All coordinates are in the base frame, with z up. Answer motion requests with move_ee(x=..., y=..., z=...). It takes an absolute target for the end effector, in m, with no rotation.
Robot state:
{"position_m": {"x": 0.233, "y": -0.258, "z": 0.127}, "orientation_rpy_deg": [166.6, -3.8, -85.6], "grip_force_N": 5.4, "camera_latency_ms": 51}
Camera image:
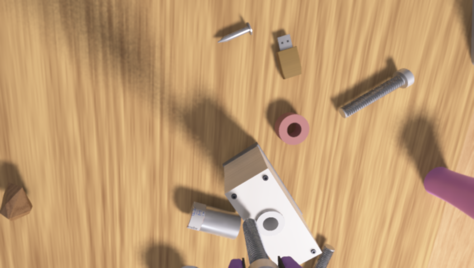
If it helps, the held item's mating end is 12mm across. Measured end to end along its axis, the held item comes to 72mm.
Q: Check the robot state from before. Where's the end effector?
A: {"x": 0.233, "y": -0.258, "z": 0.127}

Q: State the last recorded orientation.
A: [166.6, -3.8, -85.6]
